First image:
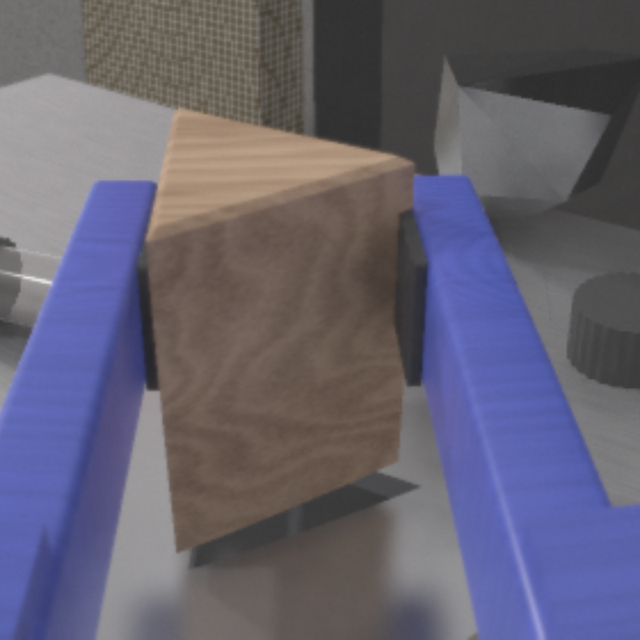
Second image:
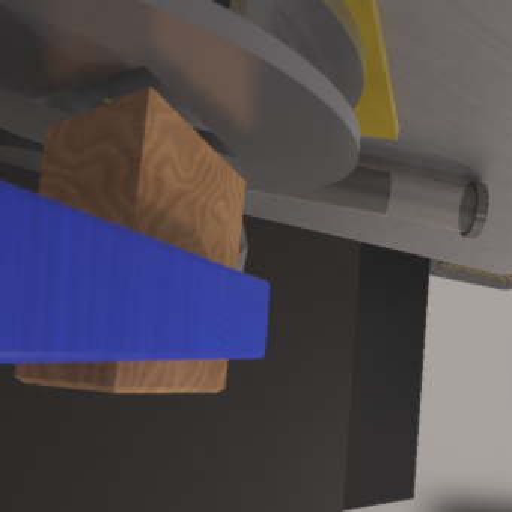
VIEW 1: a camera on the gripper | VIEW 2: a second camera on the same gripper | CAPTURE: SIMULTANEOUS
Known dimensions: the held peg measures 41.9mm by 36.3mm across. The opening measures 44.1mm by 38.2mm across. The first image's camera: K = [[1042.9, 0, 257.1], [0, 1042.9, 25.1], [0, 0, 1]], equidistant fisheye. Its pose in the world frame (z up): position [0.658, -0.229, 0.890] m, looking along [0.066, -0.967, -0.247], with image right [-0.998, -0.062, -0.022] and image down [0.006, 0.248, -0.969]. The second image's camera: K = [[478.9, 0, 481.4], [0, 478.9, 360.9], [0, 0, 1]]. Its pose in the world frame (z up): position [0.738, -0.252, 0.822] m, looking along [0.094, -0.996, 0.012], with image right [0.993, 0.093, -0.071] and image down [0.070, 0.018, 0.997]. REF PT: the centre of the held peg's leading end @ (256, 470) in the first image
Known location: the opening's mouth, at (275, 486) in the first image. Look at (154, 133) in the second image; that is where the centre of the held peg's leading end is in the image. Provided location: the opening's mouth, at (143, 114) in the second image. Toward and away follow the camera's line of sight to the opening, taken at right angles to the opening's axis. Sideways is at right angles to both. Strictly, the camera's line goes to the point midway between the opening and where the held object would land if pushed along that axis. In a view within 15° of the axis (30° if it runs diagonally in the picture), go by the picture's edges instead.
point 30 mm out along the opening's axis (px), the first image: (273, 343)
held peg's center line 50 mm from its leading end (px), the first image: (247, 220)
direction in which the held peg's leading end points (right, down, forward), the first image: [0.02, 0.95, 0.32]
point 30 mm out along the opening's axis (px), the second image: (135, 242)
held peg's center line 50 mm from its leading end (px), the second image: (130, 345)
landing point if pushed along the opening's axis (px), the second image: (155, 114)
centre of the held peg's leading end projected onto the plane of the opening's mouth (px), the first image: (257, 489)
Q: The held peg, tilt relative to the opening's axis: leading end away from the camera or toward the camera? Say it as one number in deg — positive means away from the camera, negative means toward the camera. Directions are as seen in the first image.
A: +5
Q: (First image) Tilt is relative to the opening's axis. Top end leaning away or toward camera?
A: toward
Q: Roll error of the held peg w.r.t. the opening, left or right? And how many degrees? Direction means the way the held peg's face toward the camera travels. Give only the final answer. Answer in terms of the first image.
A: right, 3°
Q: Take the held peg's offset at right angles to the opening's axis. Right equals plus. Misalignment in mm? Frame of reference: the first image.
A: -3.2 mm
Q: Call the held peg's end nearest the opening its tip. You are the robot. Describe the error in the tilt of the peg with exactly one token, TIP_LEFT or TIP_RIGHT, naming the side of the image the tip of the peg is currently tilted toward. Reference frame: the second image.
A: TIP_RIGHT
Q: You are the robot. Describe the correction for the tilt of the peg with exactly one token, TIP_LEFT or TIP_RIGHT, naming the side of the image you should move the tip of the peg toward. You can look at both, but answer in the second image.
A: TIP_LEFT
